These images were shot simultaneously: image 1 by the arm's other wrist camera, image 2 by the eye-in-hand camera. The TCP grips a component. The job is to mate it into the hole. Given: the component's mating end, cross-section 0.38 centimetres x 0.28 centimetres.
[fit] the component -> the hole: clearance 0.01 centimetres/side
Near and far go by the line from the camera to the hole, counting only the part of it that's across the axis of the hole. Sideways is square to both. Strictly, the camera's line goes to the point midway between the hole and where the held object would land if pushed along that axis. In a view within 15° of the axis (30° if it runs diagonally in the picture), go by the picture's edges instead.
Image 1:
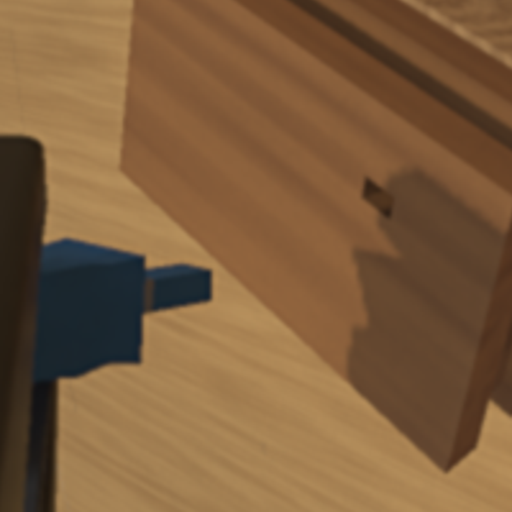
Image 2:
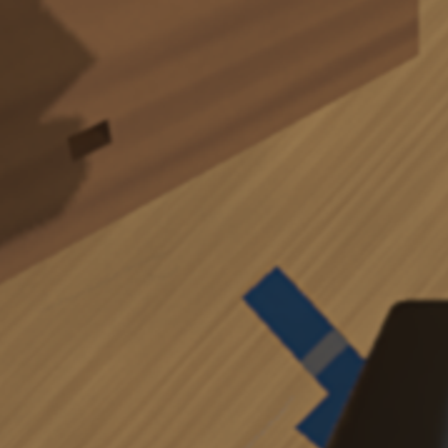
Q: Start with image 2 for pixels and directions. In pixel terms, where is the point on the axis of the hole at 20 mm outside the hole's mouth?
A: (222, 248)
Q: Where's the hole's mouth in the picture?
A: (90, 140)
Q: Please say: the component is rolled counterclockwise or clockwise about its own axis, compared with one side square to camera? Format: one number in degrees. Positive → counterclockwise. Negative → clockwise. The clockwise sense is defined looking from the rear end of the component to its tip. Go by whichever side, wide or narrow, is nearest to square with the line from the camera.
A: 2
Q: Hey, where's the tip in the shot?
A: (262, 283)
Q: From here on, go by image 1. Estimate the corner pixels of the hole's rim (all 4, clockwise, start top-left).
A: (365, 175), (394, 197), (390, 220), (361, 197)
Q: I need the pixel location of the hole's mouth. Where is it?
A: (377, 197)
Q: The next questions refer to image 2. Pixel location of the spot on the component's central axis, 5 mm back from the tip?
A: (301, 326)
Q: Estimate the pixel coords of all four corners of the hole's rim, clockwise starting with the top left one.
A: (67, 137), (108, 118), (112, 143), (72, 162)
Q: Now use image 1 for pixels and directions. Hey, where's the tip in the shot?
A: (198, 281)
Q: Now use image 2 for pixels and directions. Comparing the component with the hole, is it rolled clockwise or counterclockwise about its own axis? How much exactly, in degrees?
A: 27° counterclockwise
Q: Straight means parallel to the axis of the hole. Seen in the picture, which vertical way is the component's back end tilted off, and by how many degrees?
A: Down, 8°
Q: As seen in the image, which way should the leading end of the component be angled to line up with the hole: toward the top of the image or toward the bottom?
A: bottom
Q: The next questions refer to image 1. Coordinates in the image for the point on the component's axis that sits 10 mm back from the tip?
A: (115, 295)
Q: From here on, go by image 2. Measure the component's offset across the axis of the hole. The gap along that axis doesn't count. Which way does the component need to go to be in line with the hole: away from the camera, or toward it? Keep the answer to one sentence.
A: It needs to go toward the camera.
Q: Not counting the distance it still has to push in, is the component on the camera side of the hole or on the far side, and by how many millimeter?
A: On the far side, 2.1 mm.
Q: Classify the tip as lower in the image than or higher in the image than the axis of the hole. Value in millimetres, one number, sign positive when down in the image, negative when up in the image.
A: 0.2
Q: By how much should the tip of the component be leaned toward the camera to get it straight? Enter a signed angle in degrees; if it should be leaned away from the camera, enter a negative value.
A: -20°
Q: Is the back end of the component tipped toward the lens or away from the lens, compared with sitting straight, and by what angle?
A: Away from the lens, 20°
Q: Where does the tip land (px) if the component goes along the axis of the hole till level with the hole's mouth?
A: (101, 152)
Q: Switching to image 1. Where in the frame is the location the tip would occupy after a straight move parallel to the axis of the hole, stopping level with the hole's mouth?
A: (374, 178)
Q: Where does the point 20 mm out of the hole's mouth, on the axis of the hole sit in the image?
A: (234, 283)
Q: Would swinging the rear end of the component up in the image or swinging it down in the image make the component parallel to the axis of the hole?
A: Down
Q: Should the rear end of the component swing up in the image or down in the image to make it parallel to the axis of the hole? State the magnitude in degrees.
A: 14° down
